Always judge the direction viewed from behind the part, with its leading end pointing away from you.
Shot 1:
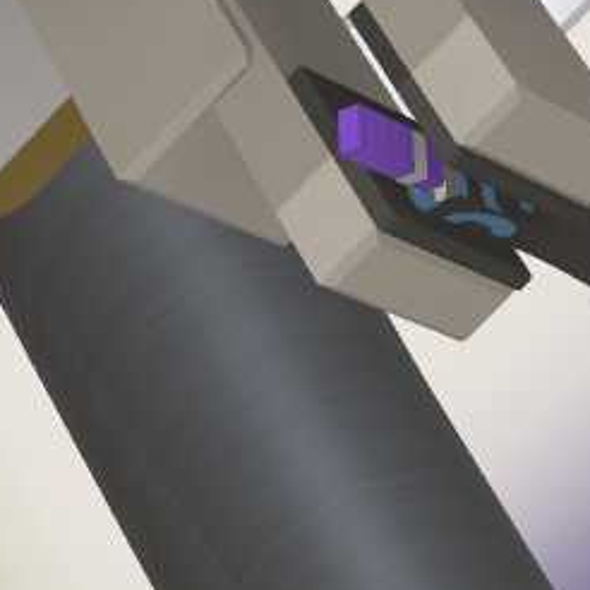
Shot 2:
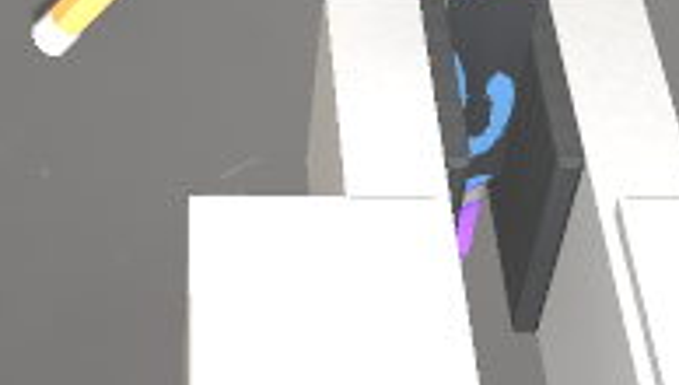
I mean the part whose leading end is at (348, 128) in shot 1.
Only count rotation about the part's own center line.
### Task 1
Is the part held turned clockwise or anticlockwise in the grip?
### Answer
anticlockwise

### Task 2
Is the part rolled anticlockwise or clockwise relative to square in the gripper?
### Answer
anticlockwise

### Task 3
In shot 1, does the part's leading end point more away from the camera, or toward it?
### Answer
toward
